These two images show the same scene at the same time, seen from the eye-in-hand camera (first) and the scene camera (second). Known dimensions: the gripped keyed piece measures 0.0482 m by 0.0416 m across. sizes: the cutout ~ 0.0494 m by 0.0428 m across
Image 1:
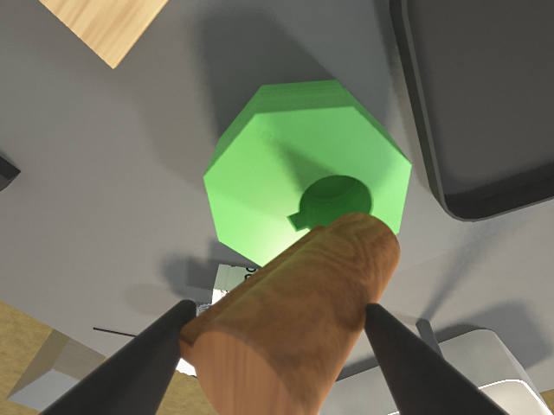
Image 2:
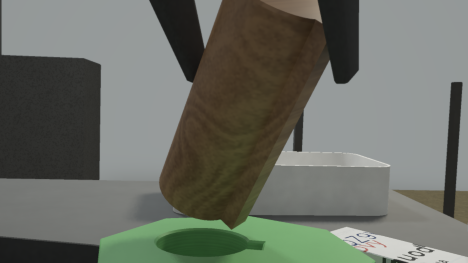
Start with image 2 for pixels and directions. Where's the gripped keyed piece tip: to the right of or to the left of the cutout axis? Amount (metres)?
0.0024 m left
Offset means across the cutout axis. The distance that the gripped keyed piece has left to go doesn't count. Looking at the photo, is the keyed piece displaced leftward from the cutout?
Yes
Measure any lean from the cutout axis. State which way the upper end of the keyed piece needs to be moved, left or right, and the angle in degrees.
Left, 16 degrees
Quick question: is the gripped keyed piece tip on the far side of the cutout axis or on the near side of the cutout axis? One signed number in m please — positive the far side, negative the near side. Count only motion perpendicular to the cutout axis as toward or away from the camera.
0.0182
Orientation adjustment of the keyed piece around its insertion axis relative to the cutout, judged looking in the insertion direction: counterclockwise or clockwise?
counterclockwise
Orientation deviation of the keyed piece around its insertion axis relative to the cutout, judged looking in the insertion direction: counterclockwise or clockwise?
clockwise
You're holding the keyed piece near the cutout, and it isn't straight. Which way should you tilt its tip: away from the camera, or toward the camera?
toward
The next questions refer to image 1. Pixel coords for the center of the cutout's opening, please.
[335, 207]
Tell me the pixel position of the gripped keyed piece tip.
[361, 246]
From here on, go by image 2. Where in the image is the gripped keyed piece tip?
[198, 190]
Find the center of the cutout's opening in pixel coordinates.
[202, 240]
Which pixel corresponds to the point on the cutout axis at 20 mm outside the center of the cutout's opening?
[203, 198]
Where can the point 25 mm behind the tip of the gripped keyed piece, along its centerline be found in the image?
[214, 153]
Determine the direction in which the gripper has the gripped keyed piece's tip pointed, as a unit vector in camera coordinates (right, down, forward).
[-0.34, 0.77, 0.53]
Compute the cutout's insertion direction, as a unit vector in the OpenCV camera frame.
[-0.03, 1.00, 0.07]
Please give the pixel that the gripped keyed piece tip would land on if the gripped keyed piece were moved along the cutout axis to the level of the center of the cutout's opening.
[197, 230]
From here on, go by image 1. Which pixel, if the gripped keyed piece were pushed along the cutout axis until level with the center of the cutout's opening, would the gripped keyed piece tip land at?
[355, 224]
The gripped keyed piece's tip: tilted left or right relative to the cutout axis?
Right
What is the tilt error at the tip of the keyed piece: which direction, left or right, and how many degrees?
Right, 26°
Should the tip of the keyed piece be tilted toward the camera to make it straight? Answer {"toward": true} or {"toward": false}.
{"toward": true}
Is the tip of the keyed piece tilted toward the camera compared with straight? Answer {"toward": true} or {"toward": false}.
{"toward": false}
